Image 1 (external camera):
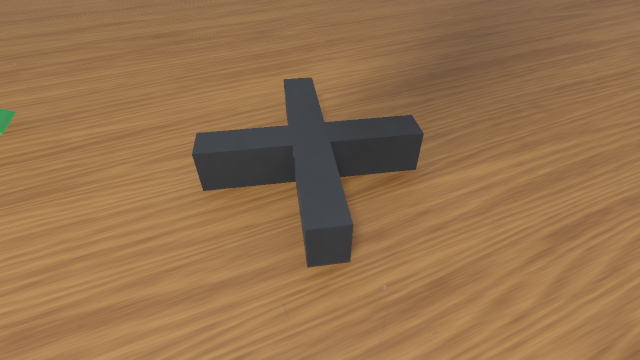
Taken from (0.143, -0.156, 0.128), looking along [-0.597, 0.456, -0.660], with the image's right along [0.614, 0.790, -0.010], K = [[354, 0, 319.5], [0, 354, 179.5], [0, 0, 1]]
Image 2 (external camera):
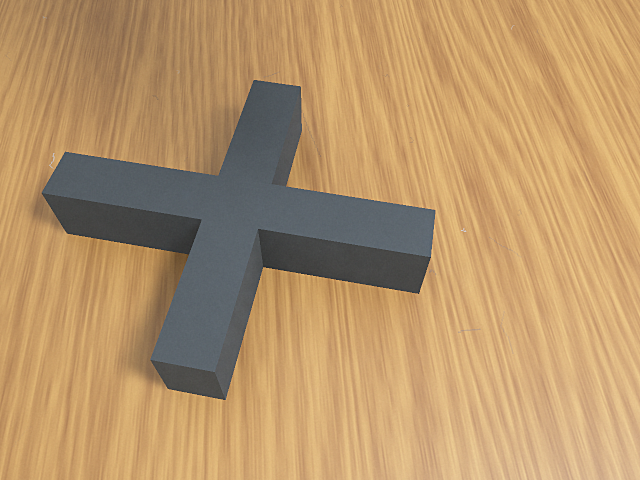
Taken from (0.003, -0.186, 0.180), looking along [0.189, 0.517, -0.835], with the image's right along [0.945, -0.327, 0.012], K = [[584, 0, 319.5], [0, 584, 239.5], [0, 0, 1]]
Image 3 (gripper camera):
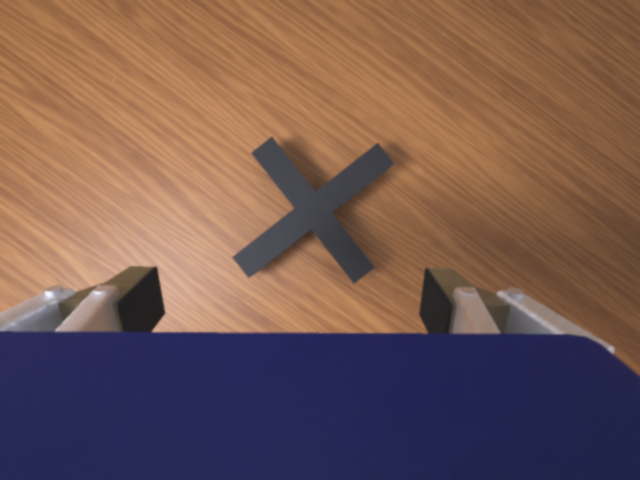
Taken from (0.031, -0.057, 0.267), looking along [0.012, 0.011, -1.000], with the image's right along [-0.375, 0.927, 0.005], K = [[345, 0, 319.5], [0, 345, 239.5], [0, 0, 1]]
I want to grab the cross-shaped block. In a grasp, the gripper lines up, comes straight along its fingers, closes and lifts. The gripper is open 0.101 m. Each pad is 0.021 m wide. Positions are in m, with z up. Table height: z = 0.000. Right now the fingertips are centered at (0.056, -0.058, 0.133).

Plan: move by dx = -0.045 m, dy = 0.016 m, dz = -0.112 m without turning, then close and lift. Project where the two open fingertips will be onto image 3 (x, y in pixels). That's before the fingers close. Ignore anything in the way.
(278, 215) and (419, 216)

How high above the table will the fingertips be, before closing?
0.021 m

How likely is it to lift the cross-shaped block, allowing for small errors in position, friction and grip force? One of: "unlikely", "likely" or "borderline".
unlikely

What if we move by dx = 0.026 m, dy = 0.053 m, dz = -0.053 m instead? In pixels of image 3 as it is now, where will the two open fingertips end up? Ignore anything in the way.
(279, 355) and (464, 356)

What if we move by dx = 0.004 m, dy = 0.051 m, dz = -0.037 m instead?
(288, 322) and (490, 323)
